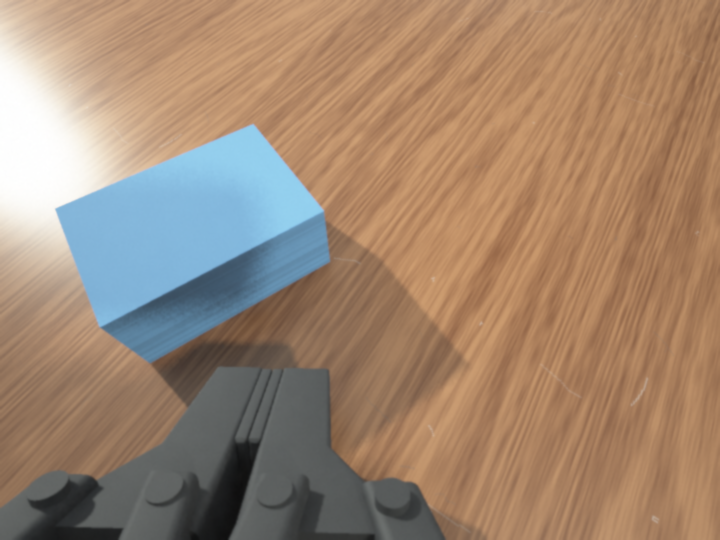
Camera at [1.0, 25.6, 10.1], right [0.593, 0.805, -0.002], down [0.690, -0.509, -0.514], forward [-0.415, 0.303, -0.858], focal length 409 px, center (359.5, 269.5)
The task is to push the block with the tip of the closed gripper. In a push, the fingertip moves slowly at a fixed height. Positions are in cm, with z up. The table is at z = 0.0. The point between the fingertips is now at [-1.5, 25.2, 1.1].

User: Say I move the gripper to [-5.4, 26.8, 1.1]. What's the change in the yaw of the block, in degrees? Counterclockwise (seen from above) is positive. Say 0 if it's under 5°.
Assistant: 12
